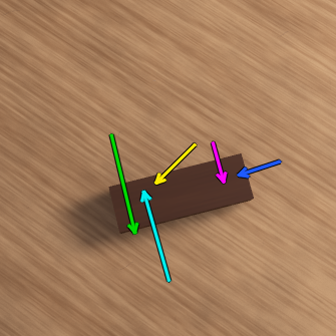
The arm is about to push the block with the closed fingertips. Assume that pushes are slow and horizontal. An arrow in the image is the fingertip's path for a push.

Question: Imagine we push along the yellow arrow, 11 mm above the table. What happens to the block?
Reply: It slides, and turns counterclockwise by about 10° (seen from above).
